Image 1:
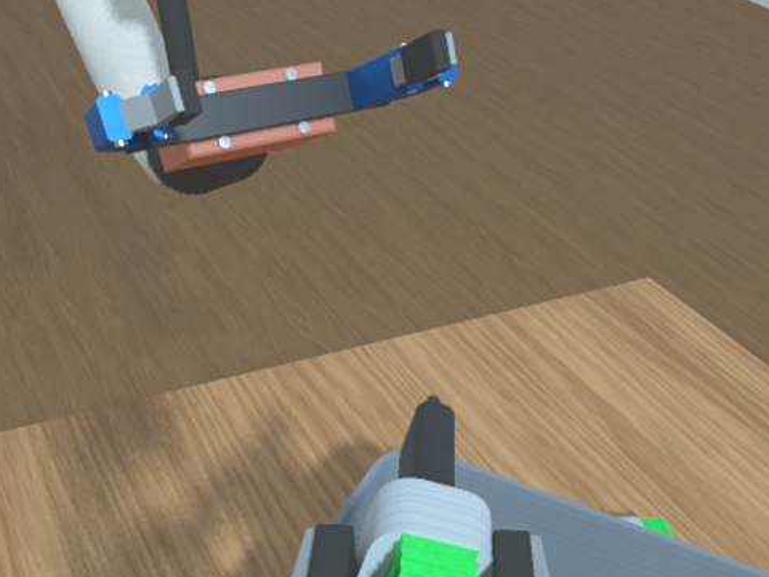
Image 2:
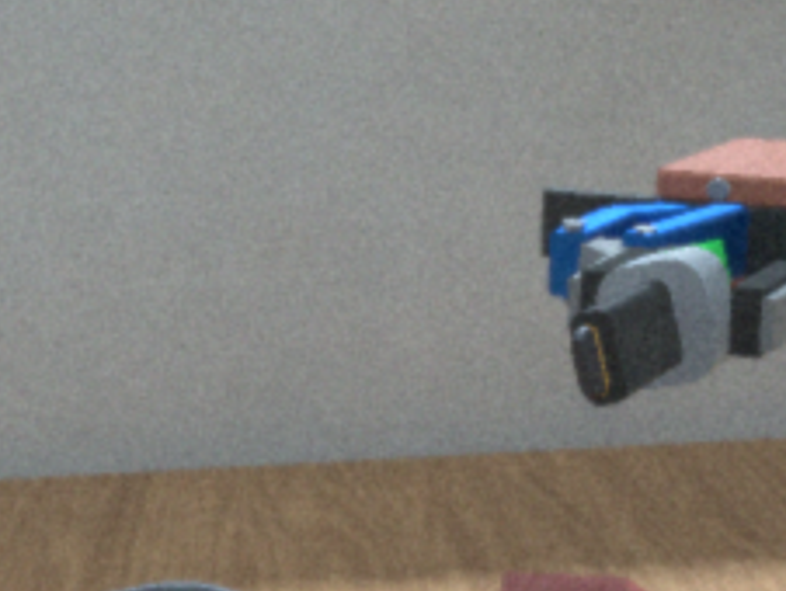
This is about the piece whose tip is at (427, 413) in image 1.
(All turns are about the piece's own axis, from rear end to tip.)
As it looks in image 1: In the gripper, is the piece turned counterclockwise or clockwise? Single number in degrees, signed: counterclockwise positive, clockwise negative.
-16
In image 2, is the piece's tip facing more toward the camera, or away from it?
Toward
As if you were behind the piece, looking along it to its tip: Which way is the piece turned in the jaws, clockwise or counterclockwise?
Clockwise
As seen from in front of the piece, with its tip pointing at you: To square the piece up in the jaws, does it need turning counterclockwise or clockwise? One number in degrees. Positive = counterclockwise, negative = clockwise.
-16
